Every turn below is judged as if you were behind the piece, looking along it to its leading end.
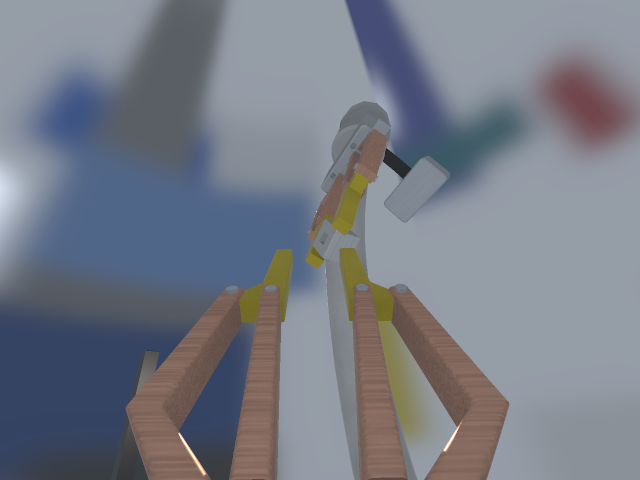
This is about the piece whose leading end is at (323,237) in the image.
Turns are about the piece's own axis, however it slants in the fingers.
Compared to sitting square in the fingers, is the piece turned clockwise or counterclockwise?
Clockwise
